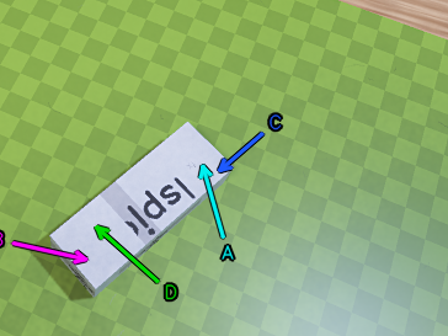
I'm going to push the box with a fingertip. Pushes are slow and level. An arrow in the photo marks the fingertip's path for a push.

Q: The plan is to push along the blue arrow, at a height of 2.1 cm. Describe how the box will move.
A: It slides along with almost no turn.
